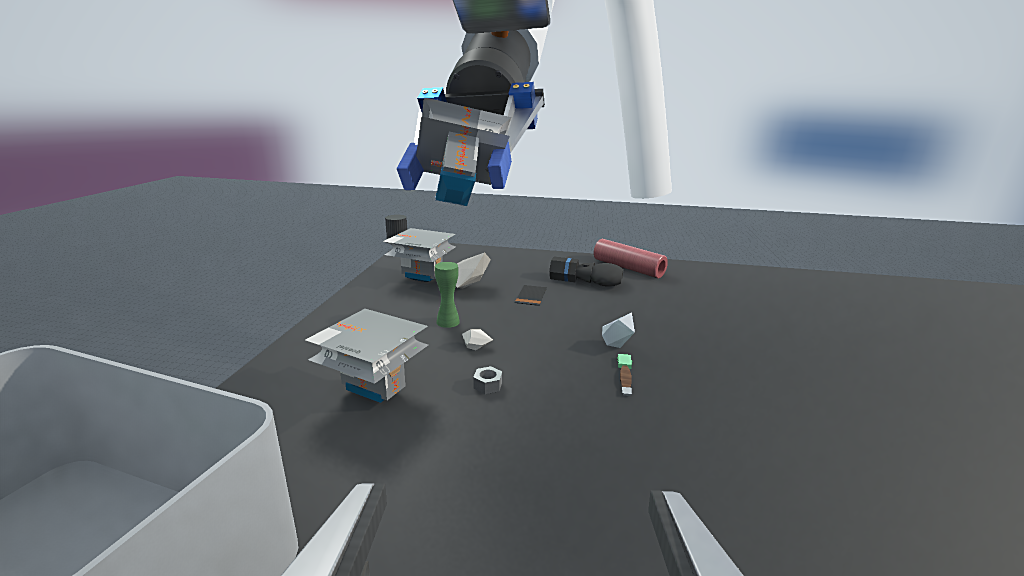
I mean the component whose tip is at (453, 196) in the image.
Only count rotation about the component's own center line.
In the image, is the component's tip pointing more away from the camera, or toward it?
Toward

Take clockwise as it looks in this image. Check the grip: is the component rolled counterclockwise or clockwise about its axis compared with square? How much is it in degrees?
25° clockwise

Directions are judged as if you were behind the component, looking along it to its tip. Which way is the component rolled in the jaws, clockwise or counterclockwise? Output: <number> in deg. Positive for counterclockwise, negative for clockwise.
25
